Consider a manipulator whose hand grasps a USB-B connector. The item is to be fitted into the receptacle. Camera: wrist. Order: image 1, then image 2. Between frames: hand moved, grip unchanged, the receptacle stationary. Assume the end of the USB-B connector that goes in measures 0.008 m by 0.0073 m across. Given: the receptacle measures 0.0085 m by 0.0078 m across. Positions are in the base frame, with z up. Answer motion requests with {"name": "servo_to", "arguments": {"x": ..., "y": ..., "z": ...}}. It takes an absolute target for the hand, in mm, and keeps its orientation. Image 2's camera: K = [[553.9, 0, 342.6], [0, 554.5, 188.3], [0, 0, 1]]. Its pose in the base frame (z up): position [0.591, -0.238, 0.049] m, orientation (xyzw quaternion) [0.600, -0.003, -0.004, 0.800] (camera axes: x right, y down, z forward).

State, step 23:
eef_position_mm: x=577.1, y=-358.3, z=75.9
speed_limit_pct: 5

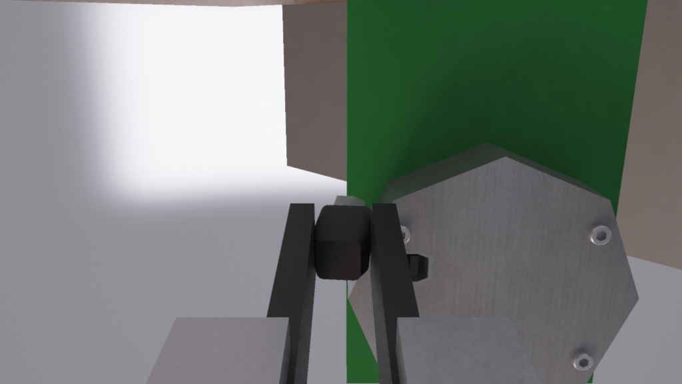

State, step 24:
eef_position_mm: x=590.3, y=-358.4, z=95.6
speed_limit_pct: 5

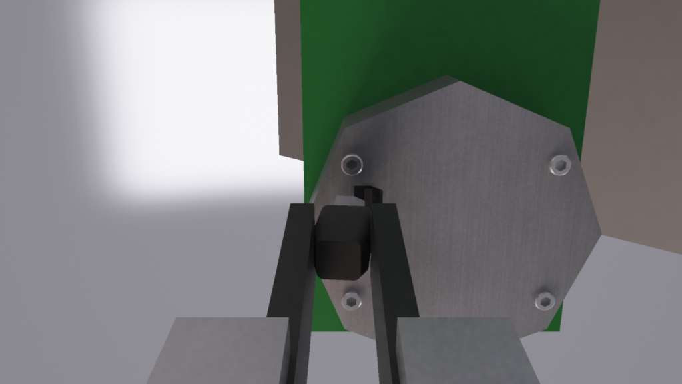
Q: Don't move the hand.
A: {"name": "servo_to", "arguments": {"x": 590.3, "y": -358.4, "z": 95.6}}
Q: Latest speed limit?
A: 5%
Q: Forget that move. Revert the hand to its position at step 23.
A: {"name": "servo_to", "arguments": {"x": 577.1, "y": -358.3, "z": 75.9}}
